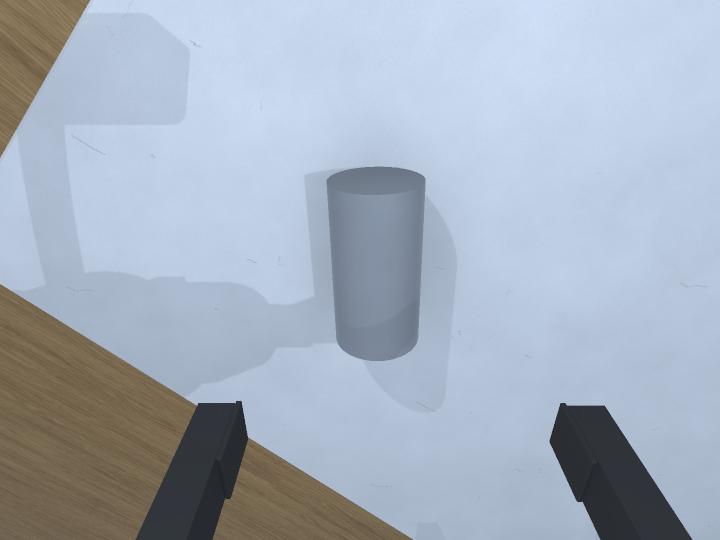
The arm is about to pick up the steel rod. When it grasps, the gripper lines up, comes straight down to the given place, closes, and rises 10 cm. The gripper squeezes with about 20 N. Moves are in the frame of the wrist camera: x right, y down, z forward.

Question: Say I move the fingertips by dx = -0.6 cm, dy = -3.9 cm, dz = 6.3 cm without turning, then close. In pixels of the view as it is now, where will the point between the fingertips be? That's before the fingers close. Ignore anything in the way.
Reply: (372, 279)

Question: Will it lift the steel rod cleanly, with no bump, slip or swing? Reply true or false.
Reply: false
